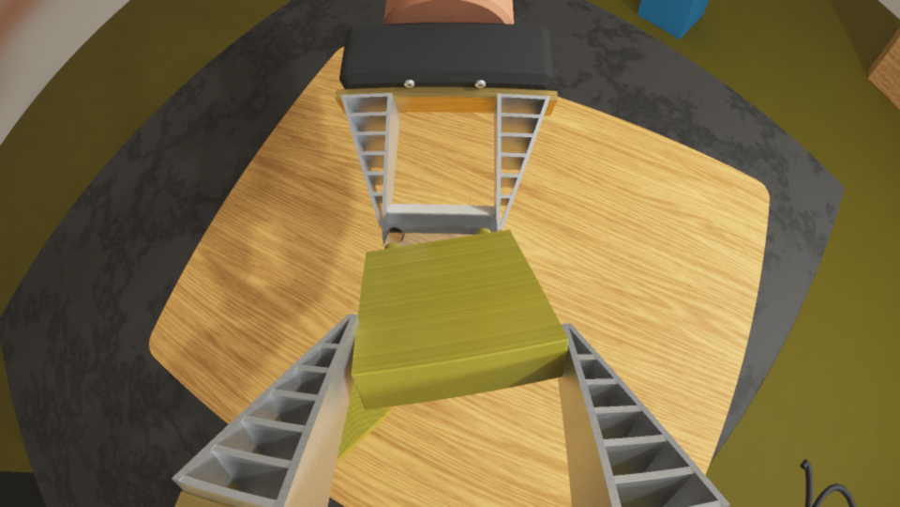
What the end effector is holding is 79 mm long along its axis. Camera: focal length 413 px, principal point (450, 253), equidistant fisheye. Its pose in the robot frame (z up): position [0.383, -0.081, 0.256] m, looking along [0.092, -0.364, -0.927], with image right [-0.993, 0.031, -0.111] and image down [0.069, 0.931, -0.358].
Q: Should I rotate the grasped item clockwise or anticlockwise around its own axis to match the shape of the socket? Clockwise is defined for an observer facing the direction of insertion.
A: Clockwise

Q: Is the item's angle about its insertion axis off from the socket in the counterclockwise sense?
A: Yes.

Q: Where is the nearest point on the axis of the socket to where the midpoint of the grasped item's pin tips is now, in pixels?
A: (438, 242)

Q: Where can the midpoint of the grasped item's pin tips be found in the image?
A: (437, 242)

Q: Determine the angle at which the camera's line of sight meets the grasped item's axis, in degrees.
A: 27°

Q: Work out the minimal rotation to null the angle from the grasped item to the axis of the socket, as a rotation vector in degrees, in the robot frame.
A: [1, 6, -7]

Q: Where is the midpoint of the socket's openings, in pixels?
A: (438, 236)

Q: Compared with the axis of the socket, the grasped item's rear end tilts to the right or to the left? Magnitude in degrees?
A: Right, 9°

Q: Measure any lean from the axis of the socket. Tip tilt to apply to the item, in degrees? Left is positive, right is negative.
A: -9°

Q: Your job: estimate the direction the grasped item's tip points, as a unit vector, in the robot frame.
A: [0.16, -0.76, -0.63]

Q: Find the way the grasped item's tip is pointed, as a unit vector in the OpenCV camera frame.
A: [-0.11, -0.48, 0.87]

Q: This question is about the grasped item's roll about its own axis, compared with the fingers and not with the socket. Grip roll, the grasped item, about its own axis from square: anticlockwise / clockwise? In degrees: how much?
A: Anticlockwise, 8°

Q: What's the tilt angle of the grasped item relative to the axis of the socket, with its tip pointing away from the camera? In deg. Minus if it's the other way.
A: 1

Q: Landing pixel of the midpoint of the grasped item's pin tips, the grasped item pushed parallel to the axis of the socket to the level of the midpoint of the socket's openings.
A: (438, 236)
